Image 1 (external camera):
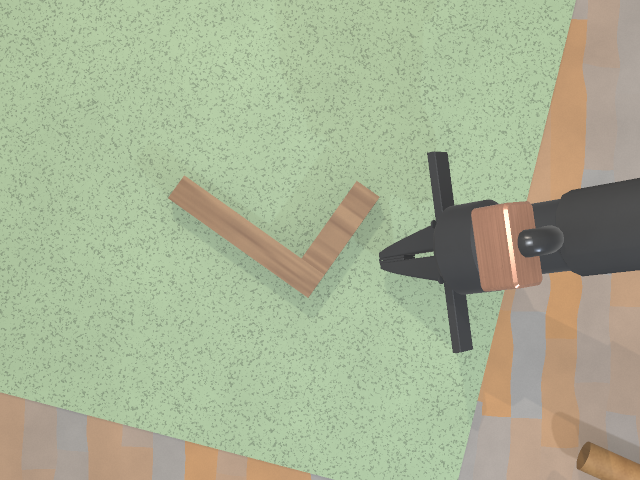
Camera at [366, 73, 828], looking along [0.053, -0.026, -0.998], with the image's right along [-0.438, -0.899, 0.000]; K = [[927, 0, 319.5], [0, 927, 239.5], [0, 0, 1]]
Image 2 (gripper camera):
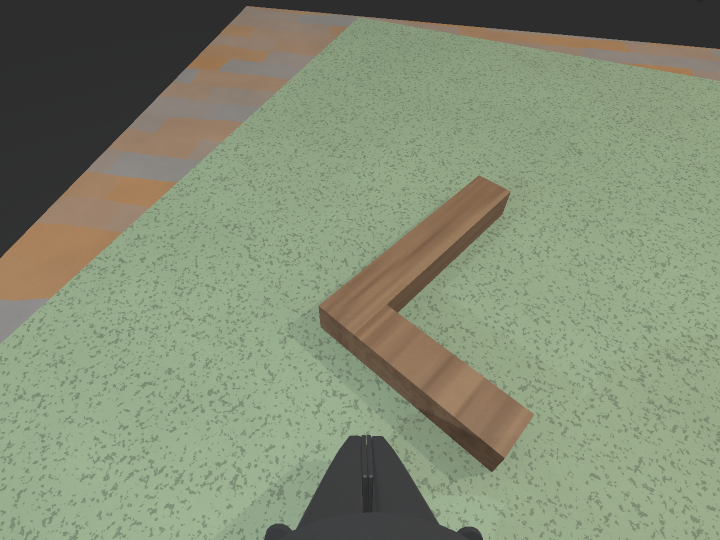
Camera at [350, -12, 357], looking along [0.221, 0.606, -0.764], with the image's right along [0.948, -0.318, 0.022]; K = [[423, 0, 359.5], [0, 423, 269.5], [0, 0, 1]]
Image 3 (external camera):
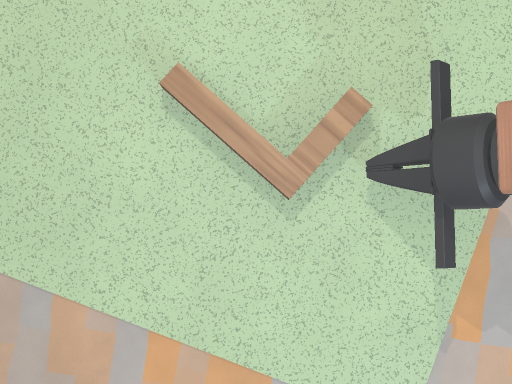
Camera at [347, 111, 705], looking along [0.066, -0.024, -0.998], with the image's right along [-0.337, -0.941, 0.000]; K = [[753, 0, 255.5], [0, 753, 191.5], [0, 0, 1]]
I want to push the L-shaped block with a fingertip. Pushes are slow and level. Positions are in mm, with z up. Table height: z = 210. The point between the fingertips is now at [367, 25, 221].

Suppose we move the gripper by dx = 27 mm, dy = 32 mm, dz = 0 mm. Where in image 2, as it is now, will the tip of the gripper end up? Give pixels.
[407, 345]

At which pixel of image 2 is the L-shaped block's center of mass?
[427, 292]

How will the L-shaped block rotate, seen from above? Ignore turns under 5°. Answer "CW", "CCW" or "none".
none
